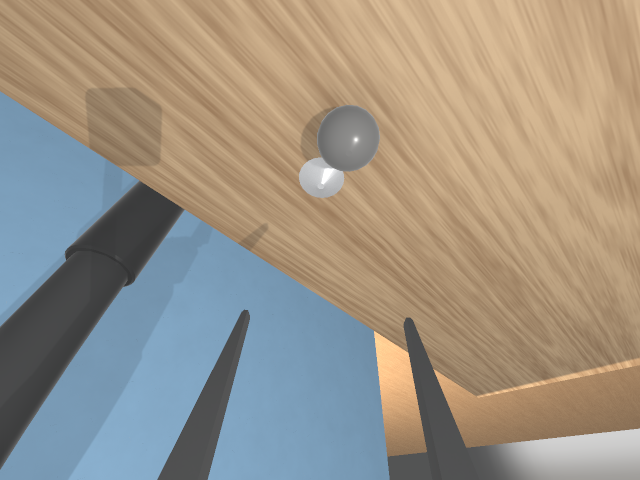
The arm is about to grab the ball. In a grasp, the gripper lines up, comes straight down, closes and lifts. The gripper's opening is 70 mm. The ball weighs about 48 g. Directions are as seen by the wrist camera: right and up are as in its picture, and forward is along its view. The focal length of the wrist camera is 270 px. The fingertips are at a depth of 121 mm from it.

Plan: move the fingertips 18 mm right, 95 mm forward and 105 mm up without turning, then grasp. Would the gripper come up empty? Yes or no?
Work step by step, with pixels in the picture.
Open fingertips: (302, 151) and (390, 153)
Their height above the table: 49 mm
Way in: clear.
The fingers overlap it by 4 mm from their tips.
They meet a corner or a slope.
That's too steep for friction to hold.
Answer: Yes

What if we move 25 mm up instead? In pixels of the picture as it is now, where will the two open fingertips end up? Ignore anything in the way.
(249, 257) and (404, 263)

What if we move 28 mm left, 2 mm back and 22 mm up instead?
(184, 266) and (341, 272)

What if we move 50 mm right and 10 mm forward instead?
(356, 307) and (502, 314)

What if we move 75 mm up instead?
(249, 148) and (404, 153)
